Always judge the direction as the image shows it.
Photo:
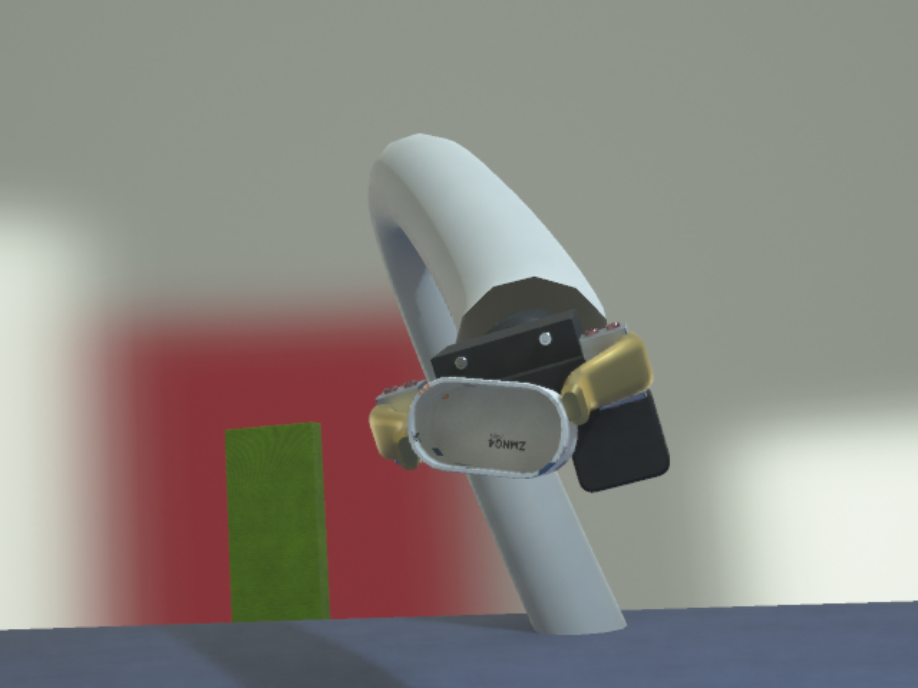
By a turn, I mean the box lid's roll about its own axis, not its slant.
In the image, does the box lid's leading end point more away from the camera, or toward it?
Toward

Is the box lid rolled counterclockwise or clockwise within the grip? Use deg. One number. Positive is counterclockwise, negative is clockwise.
-20.1

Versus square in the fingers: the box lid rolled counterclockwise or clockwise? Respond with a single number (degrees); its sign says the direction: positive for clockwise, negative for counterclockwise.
+20.1
